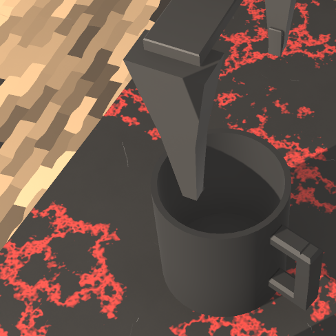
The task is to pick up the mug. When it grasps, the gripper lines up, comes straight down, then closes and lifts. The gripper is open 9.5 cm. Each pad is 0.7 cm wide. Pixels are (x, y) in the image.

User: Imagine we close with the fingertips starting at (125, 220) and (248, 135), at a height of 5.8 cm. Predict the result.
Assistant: It slips out as the fingers close.
